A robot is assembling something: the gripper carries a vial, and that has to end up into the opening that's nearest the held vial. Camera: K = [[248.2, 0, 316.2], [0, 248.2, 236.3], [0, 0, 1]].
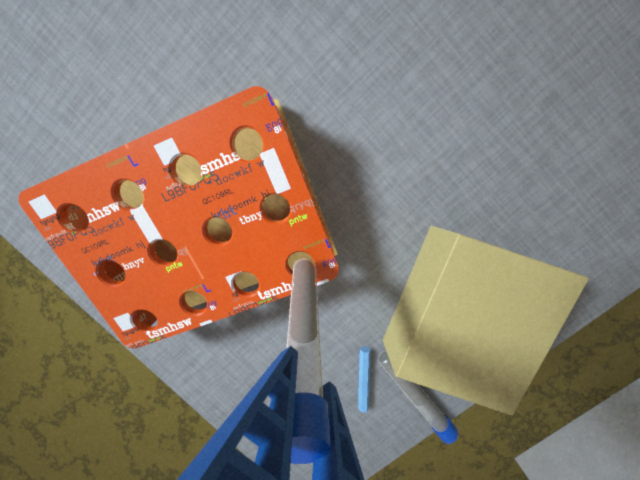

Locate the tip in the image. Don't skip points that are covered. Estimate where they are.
[304, 266]
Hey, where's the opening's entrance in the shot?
[300, 264]
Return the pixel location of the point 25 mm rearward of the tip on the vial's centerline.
[304, 293]
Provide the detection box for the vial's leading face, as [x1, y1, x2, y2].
[294, 257, 314, 274]
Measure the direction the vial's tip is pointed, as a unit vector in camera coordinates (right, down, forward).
[-0.03, -0.47, 0.88]
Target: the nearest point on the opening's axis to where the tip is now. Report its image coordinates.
[299, 269]
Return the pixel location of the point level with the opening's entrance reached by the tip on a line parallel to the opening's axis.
[305, 261]
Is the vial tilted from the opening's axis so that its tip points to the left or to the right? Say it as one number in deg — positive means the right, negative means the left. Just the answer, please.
-3
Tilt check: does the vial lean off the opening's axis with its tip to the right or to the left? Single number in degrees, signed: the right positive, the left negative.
-3
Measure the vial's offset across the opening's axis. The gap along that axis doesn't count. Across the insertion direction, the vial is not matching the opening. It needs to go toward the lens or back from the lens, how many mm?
Back from the lens, 3 mm.
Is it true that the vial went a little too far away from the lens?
No
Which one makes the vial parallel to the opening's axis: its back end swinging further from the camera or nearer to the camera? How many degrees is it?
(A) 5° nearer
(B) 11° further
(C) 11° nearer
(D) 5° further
C
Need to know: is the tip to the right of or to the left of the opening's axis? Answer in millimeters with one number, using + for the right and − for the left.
3
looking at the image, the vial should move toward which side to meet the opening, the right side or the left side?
the left side
